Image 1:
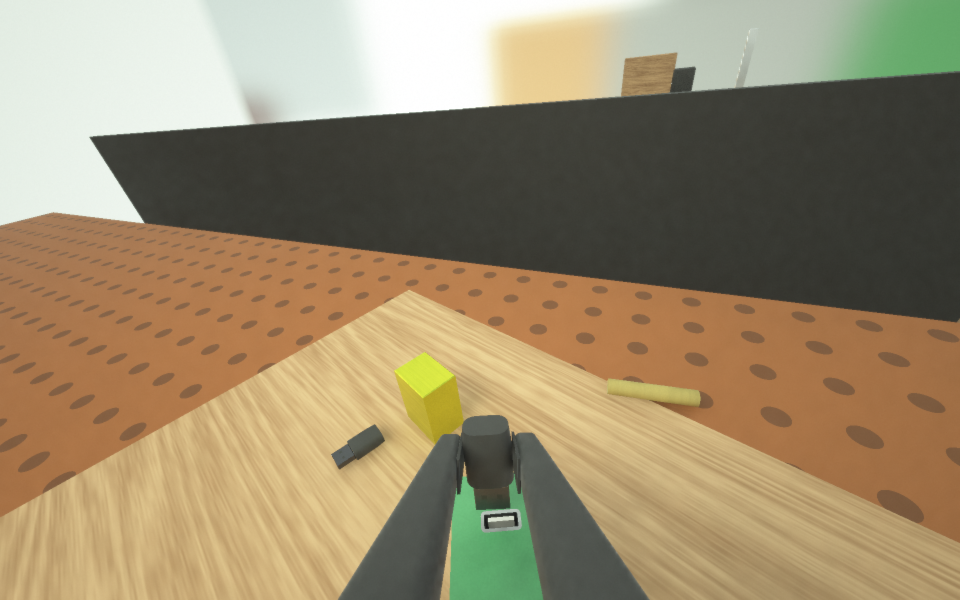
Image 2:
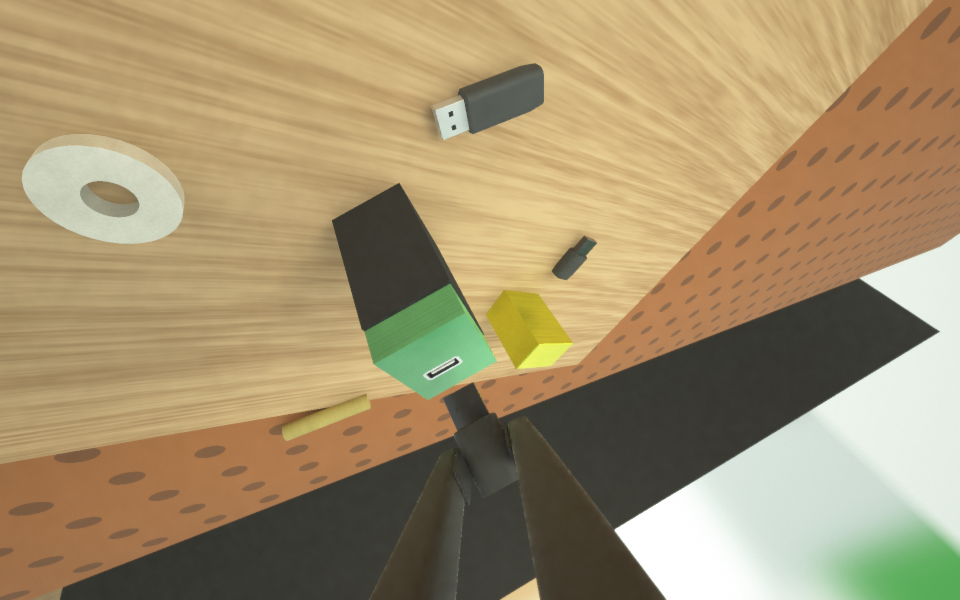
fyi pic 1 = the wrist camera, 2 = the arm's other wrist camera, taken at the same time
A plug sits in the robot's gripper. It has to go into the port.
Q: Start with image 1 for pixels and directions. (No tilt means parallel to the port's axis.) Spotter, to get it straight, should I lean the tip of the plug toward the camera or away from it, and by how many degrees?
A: Away from the camera, 15°
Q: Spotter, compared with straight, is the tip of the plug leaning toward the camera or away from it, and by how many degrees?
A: Toward the camera, 15°
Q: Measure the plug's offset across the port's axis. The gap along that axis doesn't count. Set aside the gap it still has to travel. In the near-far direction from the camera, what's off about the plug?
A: It's too far from the camera.
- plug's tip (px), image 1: (493, 504)
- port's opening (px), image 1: (500, 520)
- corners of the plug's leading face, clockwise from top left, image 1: (476, 499), (509, 497), (510, 509), (475, 510)
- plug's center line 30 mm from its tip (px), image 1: (486, 433)
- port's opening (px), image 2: (443, 368)
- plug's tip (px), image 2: (458, 390)
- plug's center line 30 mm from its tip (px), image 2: (499, 475)
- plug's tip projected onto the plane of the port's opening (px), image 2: (448, 366)
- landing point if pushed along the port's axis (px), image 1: (495, 518)
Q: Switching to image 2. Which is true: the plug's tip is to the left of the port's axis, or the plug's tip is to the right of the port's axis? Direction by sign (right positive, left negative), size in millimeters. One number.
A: 2.1
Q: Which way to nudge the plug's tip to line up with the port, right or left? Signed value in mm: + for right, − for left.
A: -2.1
